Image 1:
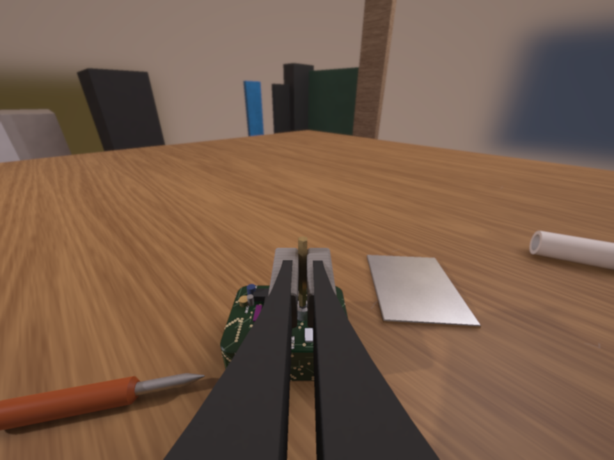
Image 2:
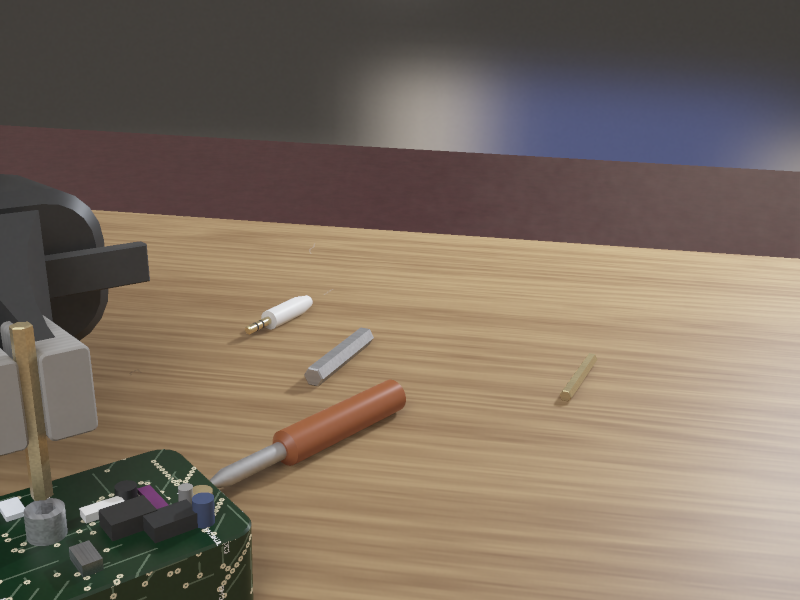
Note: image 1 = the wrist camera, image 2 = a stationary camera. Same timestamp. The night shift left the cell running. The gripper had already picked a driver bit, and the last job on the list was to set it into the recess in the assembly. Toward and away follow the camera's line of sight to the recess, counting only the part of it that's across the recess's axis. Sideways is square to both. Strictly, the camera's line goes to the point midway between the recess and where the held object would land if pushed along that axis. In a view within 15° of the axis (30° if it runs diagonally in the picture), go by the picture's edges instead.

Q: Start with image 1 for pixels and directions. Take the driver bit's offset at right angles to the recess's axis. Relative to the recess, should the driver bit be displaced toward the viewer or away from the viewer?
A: Away from the viewer

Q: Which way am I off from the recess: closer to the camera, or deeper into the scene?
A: Closer to the camera.

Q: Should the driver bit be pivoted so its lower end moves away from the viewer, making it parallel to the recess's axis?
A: No

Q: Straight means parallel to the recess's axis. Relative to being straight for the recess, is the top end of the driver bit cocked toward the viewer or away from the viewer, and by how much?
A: Toward the viewer, 2°

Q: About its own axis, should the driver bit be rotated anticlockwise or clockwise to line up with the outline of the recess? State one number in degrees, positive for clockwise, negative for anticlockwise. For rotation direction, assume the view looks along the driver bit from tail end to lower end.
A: 0
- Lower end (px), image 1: (302, 303)
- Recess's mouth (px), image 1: (302, 305)
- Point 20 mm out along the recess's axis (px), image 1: (303, 274)
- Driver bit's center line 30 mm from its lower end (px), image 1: (302, 254)
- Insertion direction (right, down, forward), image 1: [-0.01, 0.88, 0.47]
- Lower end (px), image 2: (42, 496)
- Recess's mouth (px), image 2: (44, 508)
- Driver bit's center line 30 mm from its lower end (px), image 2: (25, 364)
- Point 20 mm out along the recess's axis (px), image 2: (34, 423)
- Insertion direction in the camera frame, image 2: [-0.03, 0.94, 0.34]
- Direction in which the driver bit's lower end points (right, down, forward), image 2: [-0.02, 0.95, 0.31]
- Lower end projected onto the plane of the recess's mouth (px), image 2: (43, 505)
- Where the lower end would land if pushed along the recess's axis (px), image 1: (302, 307)

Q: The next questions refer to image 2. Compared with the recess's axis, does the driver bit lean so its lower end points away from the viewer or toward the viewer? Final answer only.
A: Toward

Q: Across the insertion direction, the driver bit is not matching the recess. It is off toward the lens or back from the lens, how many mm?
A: Back from the lens, 1.2 mm.

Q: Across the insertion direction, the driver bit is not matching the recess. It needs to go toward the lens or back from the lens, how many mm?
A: Toward the lens, 1.2 mm.
